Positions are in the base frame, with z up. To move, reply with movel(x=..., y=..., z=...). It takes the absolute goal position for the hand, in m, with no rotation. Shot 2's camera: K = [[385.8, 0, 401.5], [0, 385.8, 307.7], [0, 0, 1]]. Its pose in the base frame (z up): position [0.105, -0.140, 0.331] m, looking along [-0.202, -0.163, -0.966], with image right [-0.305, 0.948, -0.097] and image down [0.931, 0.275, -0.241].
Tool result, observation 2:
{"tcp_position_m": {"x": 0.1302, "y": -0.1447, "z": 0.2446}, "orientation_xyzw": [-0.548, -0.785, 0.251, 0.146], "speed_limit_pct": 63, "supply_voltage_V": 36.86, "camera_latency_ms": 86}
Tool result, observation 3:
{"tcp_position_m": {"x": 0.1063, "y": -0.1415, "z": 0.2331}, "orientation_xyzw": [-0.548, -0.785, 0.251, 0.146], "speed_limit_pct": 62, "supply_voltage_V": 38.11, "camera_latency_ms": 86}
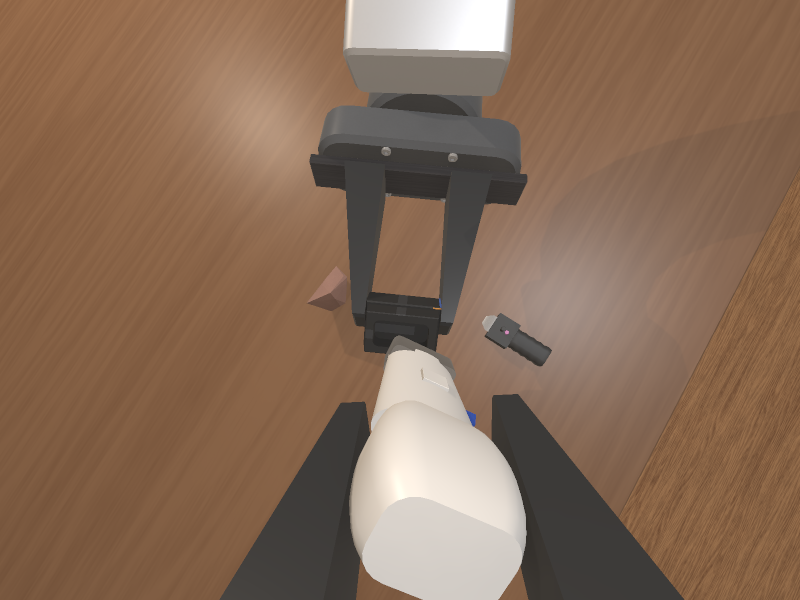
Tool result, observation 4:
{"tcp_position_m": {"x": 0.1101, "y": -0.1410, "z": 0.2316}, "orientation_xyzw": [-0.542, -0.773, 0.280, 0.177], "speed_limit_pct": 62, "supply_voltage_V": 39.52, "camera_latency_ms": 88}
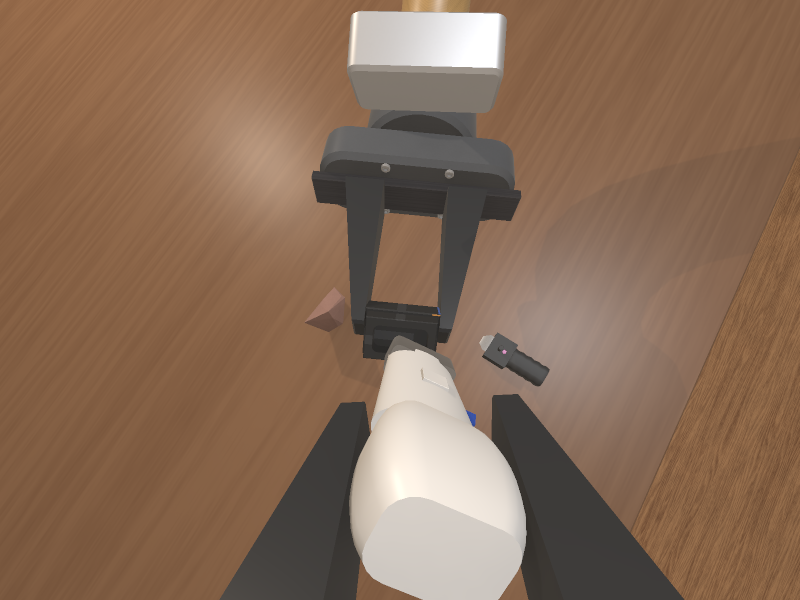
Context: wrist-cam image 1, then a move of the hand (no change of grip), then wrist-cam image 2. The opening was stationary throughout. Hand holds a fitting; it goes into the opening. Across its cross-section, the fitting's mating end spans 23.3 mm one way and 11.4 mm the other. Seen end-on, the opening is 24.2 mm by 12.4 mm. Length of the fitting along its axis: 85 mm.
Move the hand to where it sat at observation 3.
movel(x=0.1063, y=-0.1415, z=0.2331)
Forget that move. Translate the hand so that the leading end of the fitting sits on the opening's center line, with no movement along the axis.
movel(x=0.1146, y=-0.1479, z=0.2309)
